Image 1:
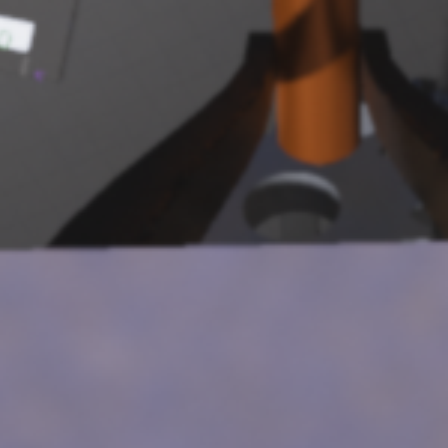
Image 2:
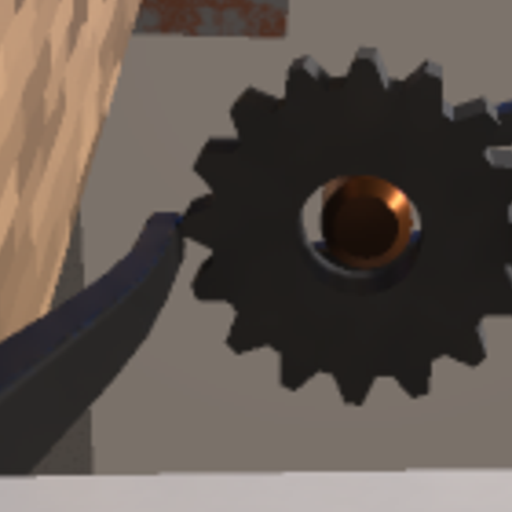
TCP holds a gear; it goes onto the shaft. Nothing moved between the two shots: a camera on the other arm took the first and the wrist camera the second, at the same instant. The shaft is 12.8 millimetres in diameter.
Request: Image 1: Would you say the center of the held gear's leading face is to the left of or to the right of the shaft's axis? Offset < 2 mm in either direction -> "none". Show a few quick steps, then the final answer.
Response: Leading end at [291, 205], shaft at [320, 147]
Gap along the axis ≈ 11.3 mm
Pushed straight on, it lands at [289, 145]
Its miss has a component of 30.5 px to the left
Scale that way ≈ 6.51 px/mm
Offset = 30.5 / 6.51 = 4.7 mm
Final answer: left
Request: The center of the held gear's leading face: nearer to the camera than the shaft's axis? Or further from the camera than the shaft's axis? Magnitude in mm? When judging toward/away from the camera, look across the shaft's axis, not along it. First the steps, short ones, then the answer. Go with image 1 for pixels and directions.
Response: Image 1: leading end at [291, 205], shaft at [320, 147]
Image 2: leading end at [362, 215], shaft at [366, 227]
Let g be the gap along the axis, d the offset away from image 1's camera, and s the offset to the right in image 1
s ≈ -4.7 mm
In image 1 it looks 8.9 mm out along the axis: 0.81 g - 0.58 d - 0.01 s = 8.9
In image 2 it looks -0.4 mm across the axis (right is positive): -1.0 d - 0.03 s = -0.4
Solving: g = 11.3 mm, d = 0.5 mm
Final answer: further, 0.5 mm
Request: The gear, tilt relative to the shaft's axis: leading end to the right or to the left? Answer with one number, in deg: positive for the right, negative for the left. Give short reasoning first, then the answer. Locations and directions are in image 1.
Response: Leading end at [291, 205]
10 mm back along its center line: [295, 253]
If it were straight, that would be at [293, 256]
The difference has a component of 2.1 px to the right
At about 6.22 px/mm, that's 2.1 / 6.22 = 0.3 mm
Its back end leans asin(0.3 / 10) = 2° that way, so its leading end points to the left
Final answer: -2
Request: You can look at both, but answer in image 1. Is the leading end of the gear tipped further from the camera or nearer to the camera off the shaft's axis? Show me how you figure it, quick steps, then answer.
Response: Leading end at [291, 205]
10 mm back along its center line: [295, 253]
If it were straight, that would be at [293, 256]
The difference has a component of 2.5 px further from the camera
At about 4.25 px/mm, that's 2.5 / 4.25 = 0.6 mm
Its back end leans asin(0.6 / 10) = 3° that way, so its leading end points nearer to the camera
Final answer: nearer
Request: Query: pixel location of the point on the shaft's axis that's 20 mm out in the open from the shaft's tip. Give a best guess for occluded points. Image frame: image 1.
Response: [322, 251]
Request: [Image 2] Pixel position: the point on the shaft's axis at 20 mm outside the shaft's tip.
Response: [367, 271]
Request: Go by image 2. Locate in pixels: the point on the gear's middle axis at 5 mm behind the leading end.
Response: [360, 227]
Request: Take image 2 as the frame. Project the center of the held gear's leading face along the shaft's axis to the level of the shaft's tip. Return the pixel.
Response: [362, 194]
